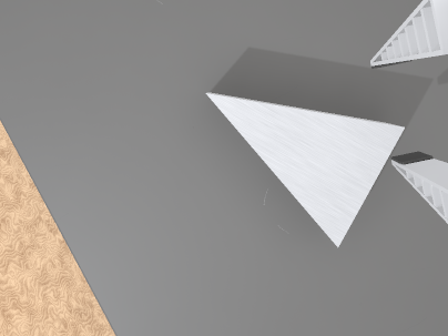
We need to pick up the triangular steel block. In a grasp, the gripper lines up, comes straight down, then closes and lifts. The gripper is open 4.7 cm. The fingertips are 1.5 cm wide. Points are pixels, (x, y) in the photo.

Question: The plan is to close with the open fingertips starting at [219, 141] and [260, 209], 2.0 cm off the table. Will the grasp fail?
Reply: Yes
